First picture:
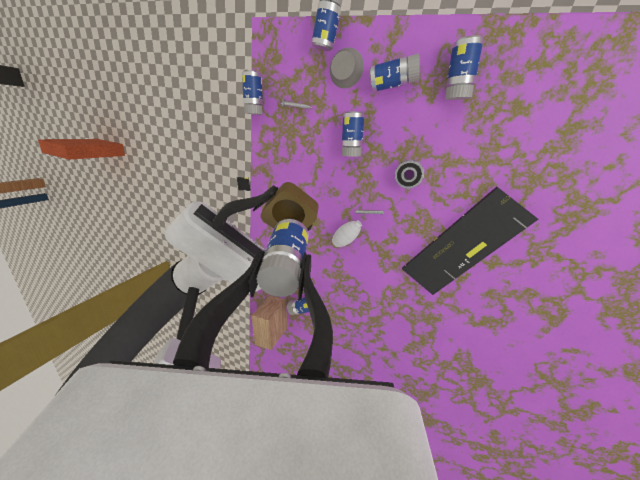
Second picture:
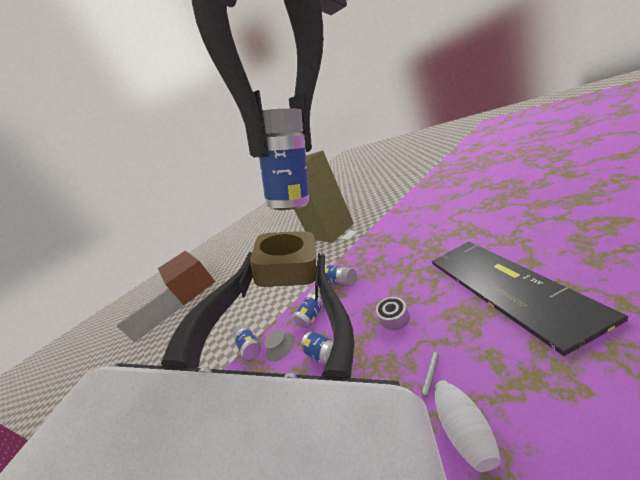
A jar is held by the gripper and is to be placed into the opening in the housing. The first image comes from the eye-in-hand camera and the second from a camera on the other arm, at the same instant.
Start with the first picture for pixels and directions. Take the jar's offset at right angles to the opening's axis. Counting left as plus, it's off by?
-7.5 mm

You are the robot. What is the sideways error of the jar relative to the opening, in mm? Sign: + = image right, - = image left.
+7.5 mm

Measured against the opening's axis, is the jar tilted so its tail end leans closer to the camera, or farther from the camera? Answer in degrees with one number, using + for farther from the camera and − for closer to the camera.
-5.7

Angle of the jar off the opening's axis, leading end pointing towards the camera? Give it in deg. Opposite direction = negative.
-5.7

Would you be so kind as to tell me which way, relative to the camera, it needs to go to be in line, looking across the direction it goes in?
Away from the camera

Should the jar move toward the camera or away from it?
away
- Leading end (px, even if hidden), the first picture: (291, 232)
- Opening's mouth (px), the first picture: (288, 213)
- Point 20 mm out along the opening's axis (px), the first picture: (283, 227)
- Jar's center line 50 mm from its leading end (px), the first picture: (279, 274)
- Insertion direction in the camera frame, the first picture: [0.11, -0.64, 0.76]
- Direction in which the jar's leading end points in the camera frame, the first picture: [0.08, -0.56, 0.82]
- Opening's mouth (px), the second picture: (281, 244)
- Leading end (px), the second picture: (287, 204)
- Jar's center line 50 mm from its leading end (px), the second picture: (279, 124)
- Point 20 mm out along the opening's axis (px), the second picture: (279, 217)
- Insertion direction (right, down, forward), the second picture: [0.02, 0.89, 0.45]
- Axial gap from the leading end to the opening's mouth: 27.1 mm
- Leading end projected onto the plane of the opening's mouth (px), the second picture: (290, 240)
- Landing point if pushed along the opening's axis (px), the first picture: (296, 214)
